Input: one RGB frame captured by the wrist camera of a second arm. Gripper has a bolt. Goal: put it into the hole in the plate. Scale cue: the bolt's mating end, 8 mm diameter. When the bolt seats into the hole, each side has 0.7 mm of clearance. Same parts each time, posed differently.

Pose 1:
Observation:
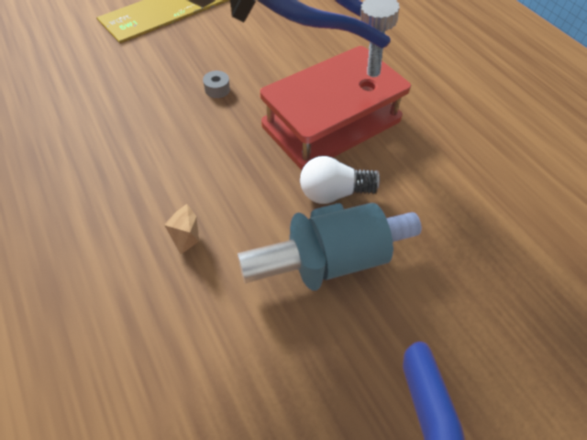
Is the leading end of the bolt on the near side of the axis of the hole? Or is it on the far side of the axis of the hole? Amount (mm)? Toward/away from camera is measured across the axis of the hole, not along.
near side, 3.6 mm
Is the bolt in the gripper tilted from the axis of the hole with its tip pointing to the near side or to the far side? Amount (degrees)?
far side, 3 deg
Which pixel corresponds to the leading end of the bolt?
[373, 73]

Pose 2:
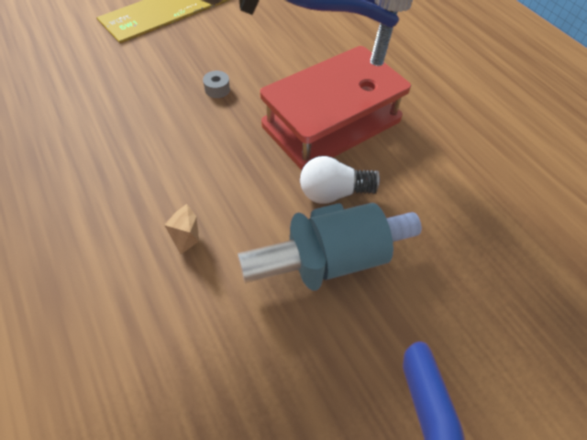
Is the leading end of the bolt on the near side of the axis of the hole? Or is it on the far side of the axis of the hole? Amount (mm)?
near side, 0.1 mm
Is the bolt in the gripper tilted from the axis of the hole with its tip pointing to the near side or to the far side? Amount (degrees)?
near side, 9 deg
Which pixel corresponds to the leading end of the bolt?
[376, 63]

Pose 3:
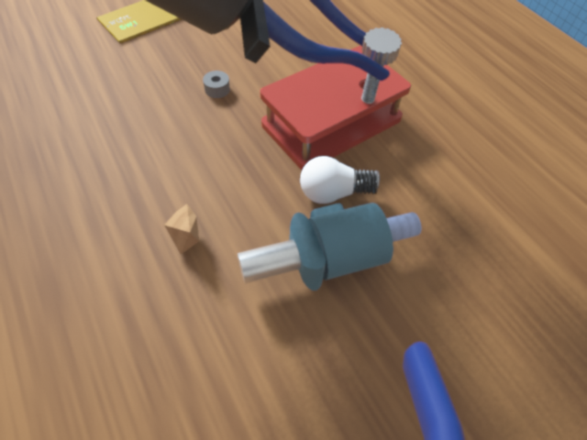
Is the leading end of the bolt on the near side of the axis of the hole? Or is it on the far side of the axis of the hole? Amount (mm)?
near side, 13.9 mm
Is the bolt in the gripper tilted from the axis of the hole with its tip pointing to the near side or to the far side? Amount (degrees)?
far side, 5 deg
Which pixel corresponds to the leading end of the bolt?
[368, 99]

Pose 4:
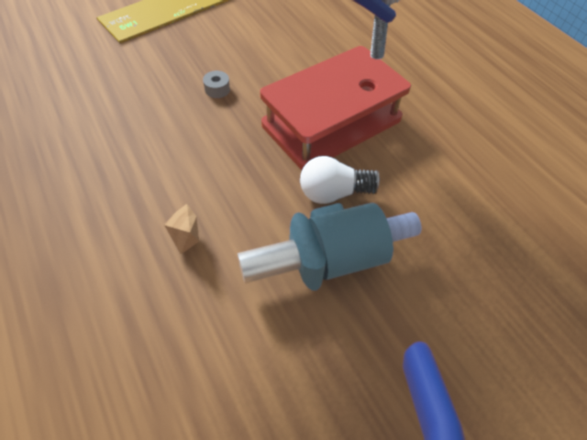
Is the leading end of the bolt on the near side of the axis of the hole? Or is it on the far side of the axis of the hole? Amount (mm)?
near side, 0.5 mm
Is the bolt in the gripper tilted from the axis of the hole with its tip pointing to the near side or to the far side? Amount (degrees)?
near side, 4 deg
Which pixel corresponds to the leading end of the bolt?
[377, 56]

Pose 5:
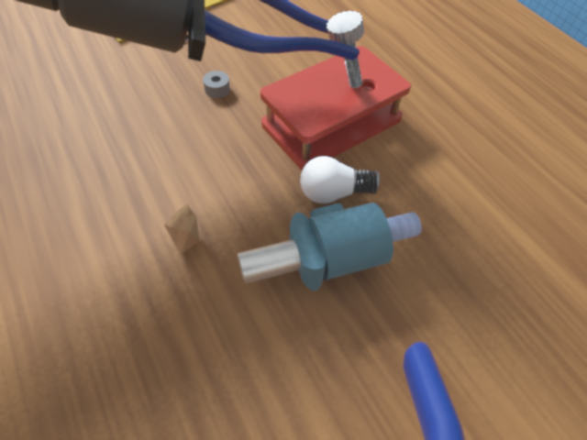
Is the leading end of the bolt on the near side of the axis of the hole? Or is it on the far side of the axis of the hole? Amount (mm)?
near side, 2.9 mm
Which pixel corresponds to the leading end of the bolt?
[356, 84]
